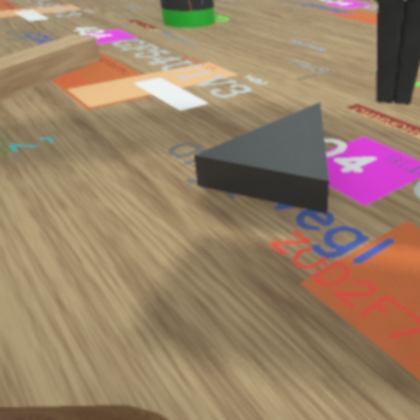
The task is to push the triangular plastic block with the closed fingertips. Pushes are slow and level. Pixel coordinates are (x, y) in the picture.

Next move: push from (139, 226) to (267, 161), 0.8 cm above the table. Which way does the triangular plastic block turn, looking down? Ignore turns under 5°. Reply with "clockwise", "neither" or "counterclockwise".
neither
